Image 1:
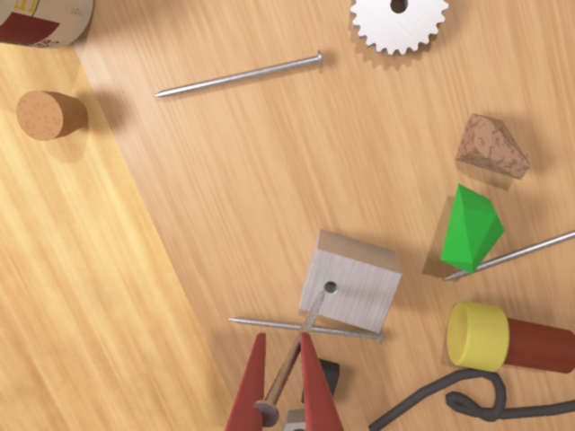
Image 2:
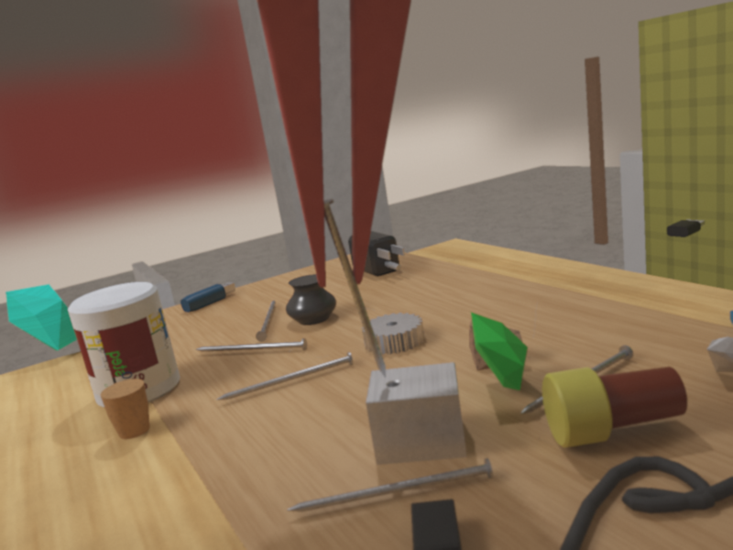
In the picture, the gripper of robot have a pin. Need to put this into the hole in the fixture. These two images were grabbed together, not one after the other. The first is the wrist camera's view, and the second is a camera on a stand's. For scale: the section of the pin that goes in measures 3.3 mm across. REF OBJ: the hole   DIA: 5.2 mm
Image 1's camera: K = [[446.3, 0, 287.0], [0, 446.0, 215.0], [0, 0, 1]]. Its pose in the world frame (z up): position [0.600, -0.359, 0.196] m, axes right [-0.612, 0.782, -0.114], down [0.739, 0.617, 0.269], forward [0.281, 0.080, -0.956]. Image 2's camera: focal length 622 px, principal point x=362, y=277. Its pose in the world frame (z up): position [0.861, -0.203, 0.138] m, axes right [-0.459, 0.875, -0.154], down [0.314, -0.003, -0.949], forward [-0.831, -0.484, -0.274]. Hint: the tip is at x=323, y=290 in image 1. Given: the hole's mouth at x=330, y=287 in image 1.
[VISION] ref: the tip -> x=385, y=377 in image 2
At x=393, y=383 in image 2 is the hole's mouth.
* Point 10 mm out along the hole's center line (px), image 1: x=330, y=298
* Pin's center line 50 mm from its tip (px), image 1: x=290, y=360
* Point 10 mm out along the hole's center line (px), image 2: x=389, y=360
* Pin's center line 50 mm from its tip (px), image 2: x=345, y=262
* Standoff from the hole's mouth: 3.4 mm
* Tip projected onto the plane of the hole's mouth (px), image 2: x=386, y=384
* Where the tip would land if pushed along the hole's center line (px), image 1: x=324, y=286

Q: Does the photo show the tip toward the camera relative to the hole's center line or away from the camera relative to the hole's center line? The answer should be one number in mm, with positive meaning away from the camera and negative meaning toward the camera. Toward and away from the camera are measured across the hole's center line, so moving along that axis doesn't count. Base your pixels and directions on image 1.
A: -0.2

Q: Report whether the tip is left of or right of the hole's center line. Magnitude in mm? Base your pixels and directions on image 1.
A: Left, 2.7 mm

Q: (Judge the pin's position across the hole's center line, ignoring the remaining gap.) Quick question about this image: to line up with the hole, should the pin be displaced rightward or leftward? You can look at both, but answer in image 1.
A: It should be displaced rightward.

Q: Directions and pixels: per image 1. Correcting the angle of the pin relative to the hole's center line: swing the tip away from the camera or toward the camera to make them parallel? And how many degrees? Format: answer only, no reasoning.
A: Away, 1°

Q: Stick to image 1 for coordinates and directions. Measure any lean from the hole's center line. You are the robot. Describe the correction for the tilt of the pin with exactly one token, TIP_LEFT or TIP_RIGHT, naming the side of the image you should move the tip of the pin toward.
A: TIP_LEFT

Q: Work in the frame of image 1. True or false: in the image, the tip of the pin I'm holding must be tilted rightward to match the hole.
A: False
